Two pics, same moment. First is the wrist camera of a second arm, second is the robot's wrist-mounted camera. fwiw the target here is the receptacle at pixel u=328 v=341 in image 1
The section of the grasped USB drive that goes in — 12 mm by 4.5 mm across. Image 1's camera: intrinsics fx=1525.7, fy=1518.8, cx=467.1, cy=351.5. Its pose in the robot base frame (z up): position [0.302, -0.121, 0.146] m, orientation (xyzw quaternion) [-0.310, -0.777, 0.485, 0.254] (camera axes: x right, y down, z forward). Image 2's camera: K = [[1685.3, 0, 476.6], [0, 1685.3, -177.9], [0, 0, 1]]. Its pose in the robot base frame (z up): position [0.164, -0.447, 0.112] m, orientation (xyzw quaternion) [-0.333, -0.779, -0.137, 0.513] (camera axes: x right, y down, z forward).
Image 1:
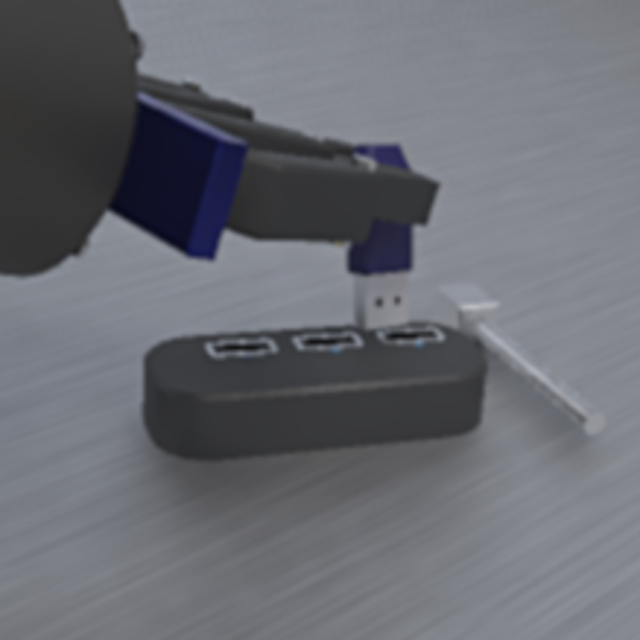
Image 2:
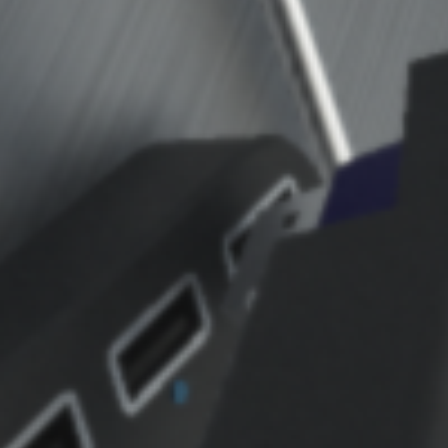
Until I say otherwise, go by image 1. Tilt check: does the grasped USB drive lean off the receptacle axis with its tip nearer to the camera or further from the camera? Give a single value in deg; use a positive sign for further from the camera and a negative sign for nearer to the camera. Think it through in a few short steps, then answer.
If it were straight, the grasped USB drive would be seen about 67° from end-on
It's seen about 82° from end-on
Its tail end leans 82 - 67 = 15° further from the camera, so its tip points nearer to the camera
Answer: -15
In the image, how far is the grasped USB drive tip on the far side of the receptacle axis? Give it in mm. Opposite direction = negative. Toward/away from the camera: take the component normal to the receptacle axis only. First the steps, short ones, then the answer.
Image 1: tip at (381,326), receptacle at (328,341)
Image 2: tip at (252,272), receptacle at (161,341)
Let g be the gap along the axis, d the offset away from image 1's camera, and s the offset to the right in image 1
s ≈ 11.2 mm
In image 1 it looks 4.0 mm out along the axis: 0.92 g + 0.4 d - 0.01 s = 4.0
In image 2 it looks -6.3 mm across the axis (down is positive): -0.98 d - 0.22 s = -6.3
Solving: g = 2.8 mm, d = 3.9 mm
Answer: 3.9
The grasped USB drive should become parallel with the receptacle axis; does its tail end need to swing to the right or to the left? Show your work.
Tip at (381,326)
30 mm back along its center line: (379,188)
If it were straight, that would be at (391,195)
The difference has a component of 12.8 px to the left
At about 4.74 px/mm, that's 12.8 / 4.74 = 2.7 mm
Its tail end leans asin(2.7 / 30) = 5° that way, so its tip points to the right
Answer: Right
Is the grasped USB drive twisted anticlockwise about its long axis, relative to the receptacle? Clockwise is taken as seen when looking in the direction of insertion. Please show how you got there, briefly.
Across its tip, its midline runs from (360,329) to (402,323)
Matched to the receptacle, that would run from (355,328) to (407,325)
So it's rolled about 22° anticlockwise
Answer: Yes
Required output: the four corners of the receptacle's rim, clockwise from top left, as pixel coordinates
(297,339), (352,335), (359,344), (303,348)
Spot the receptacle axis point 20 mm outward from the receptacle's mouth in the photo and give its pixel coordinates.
(333,254)
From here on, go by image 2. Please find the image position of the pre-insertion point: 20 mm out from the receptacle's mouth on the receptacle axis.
(351,342)
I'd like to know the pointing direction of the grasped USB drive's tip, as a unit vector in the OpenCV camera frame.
[-0.79, 0.38, 0.47]
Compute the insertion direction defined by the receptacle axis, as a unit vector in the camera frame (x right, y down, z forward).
[-0.89, 0.13, 0.44]
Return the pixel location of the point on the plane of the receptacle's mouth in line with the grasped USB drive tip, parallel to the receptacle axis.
(229,273)
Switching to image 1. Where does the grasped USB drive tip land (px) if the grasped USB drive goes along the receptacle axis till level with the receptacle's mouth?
(380,338)
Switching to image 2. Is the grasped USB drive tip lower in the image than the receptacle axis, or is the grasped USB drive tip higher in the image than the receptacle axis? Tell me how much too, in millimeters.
Higher, 6.1 mm
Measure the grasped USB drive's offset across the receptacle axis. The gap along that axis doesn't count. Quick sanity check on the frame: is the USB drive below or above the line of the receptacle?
Above
